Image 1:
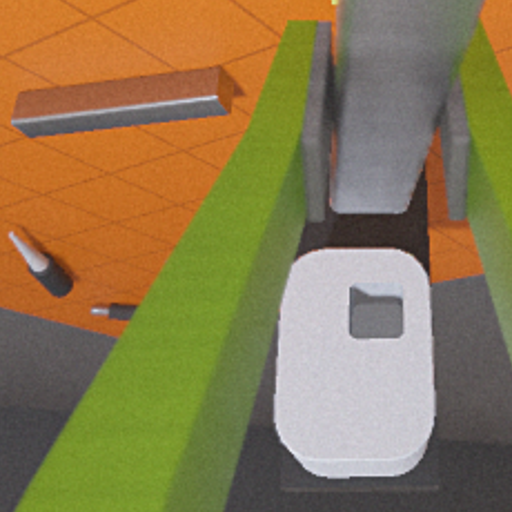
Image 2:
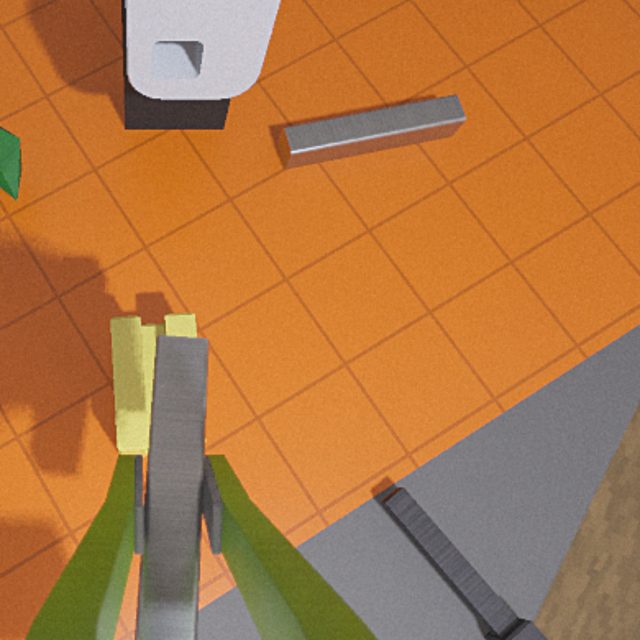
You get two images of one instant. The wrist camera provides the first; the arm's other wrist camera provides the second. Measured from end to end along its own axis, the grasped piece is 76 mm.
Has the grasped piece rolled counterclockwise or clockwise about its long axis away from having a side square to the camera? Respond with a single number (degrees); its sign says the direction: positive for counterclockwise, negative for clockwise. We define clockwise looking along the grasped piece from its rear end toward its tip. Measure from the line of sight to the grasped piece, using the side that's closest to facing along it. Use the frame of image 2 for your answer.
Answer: -3
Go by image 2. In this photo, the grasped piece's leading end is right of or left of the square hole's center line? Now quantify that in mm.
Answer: 0 mm
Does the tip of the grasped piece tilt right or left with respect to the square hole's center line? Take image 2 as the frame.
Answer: right
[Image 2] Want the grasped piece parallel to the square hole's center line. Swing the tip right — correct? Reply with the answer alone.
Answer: no
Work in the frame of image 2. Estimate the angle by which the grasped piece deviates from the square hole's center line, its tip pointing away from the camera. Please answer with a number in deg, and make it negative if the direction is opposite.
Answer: +7
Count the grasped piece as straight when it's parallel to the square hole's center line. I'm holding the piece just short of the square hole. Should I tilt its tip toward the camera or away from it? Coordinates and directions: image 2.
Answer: Toward the camera.
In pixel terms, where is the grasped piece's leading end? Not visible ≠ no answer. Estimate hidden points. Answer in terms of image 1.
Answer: (369, 174)
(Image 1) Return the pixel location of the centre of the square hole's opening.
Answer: (376, 310)
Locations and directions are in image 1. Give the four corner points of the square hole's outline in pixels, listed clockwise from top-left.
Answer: (349, 282), (403, 282), (404, 338), (348, 339)
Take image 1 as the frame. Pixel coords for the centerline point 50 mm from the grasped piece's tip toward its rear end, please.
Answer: (393, 47)
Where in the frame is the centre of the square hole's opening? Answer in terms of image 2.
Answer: (176, 60)
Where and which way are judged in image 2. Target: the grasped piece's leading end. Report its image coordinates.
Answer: (181, 346)
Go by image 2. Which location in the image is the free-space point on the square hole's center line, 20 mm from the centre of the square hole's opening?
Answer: (177, 122)
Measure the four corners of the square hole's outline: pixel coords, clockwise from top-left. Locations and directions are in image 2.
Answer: (152, 41), (204, 41), (199, 78), (151, 78)
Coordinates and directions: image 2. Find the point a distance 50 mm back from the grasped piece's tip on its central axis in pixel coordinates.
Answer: (169, 548)
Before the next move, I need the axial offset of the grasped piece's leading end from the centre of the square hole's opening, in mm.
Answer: 84 mm
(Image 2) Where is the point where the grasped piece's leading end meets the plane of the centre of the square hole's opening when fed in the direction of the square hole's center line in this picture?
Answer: (176, 62)
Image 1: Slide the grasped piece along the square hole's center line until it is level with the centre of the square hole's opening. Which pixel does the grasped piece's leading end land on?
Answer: (376, 307)
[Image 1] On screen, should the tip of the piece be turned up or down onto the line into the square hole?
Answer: down
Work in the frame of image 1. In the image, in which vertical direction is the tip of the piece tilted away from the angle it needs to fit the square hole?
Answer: Up
